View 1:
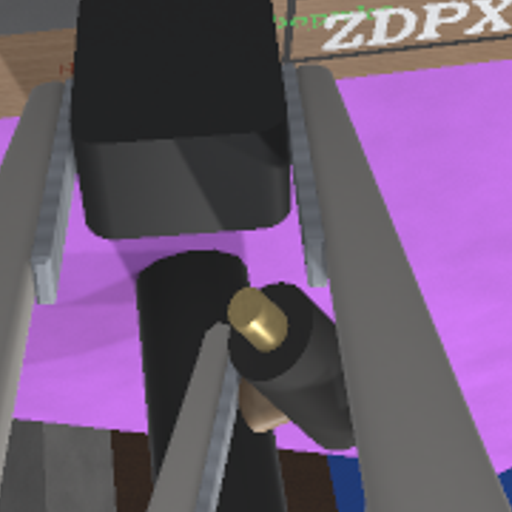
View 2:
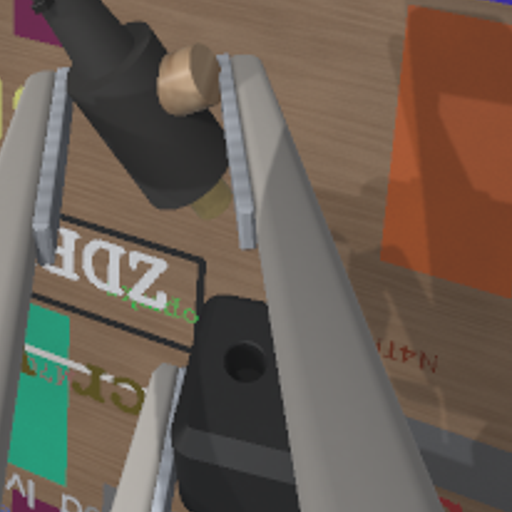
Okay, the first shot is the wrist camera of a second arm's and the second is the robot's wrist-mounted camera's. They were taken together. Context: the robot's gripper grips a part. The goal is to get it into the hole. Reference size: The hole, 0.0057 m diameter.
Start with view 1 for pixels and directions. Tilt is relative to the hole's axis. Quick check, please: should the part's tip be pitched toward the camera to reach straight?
No

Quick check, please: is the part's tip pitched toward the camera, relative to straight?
Yes

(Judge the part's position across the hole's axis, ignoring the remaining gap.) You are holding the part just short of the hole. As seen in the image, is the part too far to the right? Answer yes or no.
Yes

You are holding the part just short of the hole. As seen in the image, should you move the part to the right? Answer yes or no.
No

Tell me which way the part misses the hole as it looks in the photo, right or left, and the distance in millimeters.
Right, 2.7 millimeters

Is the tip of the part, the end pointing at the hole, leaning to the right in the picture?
No

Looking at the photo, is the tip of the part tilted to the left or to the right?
To the left.

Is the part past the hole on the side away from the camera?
Yes
